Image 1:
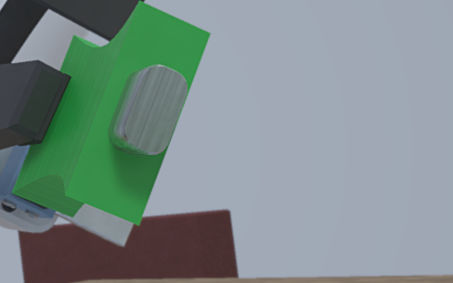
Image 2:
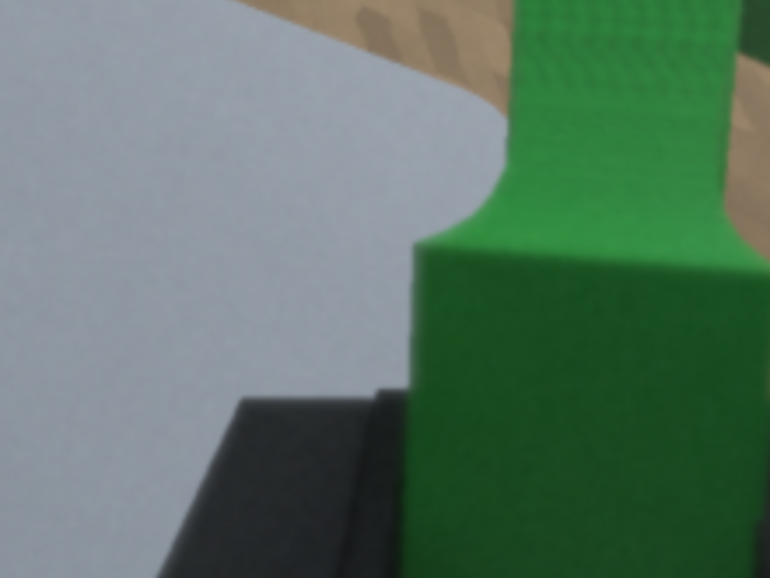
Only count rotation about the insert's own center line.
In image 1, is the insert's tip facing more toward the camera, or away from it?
Toward
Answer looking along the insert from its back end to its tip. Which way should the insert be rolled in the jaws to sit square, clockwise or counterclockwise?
Counterclockwise
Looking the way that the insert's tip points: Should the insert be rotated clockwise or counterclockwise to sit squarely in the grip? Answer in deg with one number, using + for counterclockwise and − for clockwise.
4
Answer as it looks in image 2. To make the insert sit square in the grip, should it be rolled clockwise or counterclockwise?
Counterclockwise
